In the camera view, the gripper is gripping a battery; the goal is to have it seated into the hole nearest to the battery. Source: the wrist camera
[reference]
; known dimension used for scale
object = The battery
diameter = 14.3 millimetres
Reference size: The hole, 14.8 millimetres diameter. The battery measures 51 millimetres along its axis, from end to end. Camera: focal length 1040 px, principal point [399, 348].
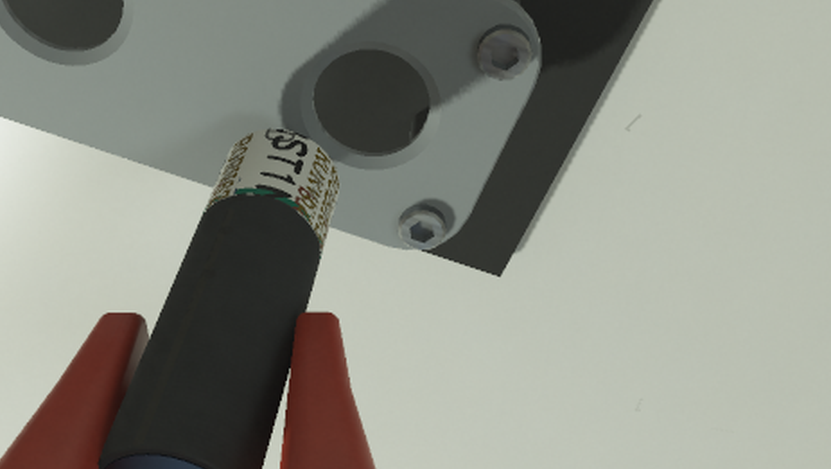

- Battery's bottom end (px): [282, 177]
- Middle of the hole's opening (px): [370, 108]
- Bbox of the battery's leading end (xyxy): [226, 127, 340, 223]
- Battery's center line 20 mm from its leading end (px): [245, 282]
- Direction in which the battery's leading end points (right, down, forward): [0.12, -0.69, 0.71]
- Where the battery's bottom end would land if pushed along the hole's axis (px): [290, 144]
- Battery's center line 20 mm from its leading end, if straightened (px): [258, 274]

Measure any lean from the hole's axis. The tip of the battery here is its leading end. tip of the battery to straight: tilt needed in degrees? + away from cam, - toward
+4.6°

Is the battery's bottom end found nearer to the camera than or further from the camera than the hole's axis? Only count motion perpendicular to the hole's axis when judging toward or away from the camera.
Further

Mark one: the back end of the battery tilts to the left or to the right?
left
